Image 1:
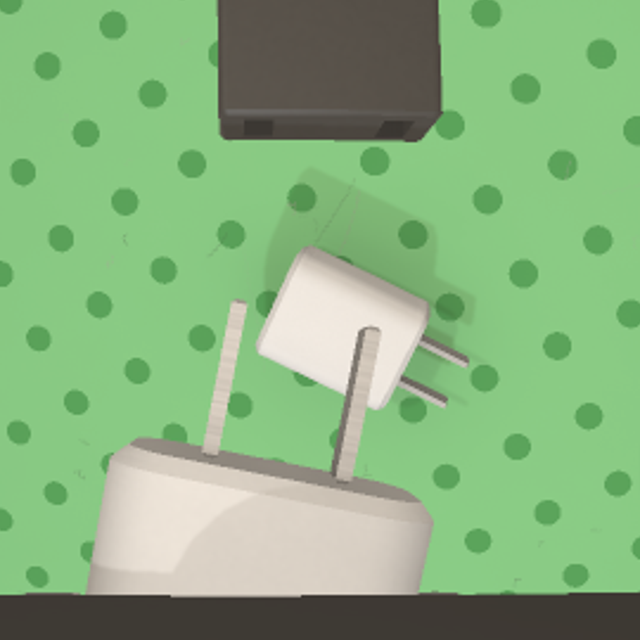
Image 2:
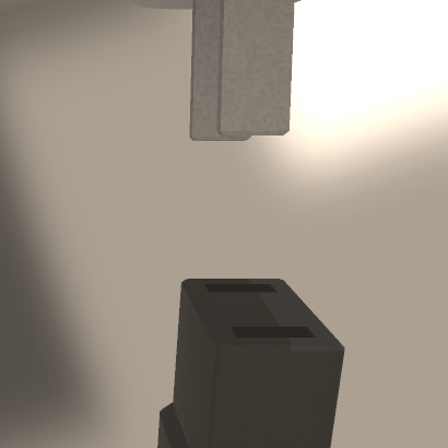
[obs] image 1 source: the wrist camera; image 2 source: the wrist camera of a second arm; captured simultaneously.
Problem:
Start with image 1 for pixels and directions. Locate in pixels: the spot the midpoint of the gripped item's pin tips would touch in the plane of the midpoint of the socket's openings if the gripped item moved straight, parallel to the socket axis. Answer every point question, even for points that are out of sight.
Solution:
(303, 135)
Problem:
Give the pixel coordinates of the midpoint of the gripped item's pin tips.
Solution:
(305, 314)
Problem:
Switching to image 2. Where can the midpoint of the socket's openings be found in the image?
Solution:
(255, 308)
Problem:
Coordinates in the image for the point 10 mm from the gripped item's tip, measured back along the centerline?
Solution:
(238, 34)
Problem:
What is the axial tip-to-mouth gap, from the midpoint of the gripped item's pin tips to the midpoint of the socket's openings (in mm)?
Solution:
17.5
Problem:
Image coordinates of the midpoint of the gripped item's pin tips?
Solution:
(235, 138)
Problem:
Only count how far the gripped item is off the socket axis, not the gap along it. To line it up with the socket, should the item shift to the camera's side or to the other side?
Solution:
the camera's side
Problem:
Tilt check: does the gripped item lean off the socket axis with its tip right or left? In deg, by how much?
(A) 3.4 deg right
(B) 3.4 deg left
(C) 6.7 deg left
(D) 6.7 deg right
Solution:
A
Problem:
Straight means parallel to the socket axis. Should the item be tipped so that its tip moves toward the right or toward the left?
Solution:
Its tip should move toward the left.
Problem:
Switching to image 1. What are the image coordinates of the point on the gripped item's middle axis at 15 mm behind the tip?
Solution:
(274, 467)
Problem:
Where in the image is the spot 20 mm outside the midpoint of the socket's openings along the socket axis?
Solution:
(329, 339)
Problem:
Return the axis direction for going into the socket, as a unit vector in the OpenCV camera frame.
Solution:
[-0.01, -0.99, -0.13]
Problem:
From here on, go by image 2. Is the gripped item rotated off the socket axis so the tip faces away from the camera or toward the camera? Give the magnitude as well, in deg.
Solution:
11.2 deg toward
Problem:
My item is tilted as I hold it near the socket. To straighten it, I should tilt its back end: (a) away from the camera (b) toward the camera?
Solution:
b
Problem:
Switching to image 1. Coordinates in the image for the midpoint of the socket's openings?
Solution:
(326, 128)
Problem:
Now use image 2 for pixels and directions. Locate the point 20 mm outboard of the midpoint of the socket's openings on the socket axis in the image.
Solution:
(275, 115)
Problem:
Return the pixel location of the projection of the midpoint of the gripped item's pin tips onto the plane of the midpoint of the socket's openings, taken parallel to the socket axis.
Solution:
(220, 301)
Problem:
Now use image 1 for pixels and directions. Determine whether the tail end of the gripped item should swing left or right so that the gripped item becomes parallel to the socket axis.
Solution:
right
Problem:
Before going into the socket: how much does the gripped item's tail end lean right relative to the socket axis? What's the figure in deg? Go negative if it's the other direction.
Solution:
-11.7
